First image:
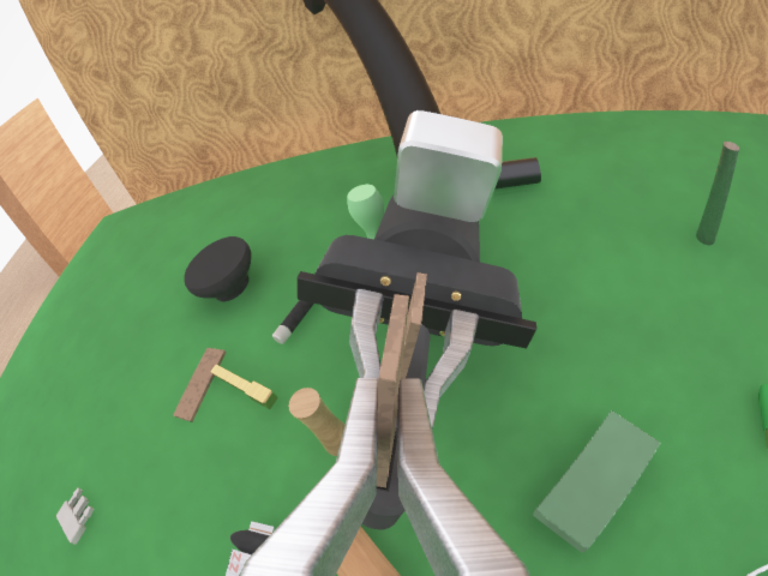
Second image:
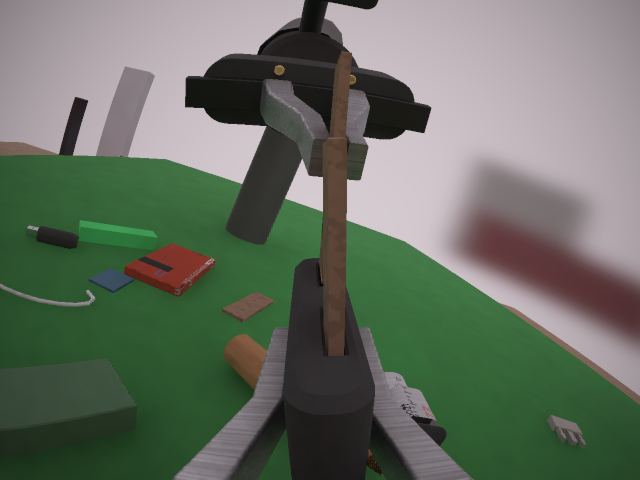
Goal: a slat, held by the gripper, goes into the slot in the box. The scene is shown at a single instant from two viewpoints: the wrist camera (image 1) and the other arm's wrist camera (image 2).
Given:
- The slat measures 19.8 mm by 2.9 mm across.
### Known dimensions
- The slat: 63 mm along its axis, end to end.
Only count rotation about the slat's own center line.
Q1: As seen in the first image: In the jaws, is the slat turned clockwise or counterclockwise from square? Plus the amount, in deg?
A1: Clockwise, 7.6°
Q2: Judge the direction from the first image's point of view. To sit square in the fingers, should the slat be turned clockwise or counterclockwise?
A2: Counterclockwise
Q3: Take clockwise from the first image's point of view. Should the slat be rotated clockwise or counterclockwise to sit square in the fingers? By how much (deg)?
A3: Counterclockwise, 7.6°
